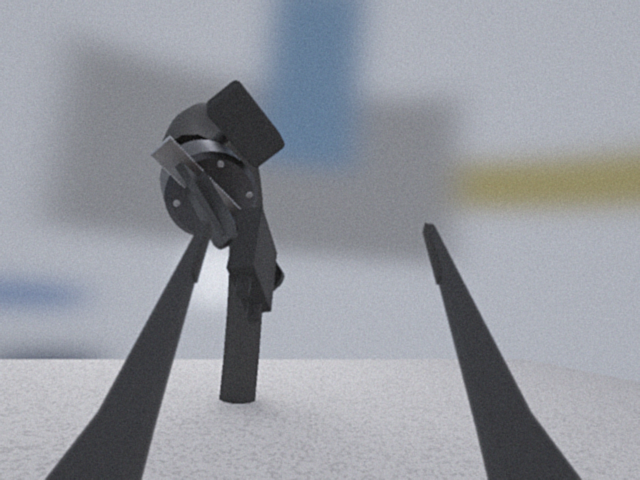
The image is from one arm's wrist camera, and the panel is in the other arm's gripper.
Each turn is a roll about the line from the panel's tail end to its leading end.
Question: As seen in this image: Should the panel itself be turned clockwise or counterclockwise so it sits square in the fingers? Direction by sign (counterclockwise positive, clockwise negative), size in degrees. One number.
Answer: 24
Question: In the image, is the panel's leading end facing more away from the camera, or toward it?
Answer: toward
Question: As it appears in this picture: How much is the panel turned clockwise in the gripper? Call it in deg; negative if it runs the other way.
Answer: 24
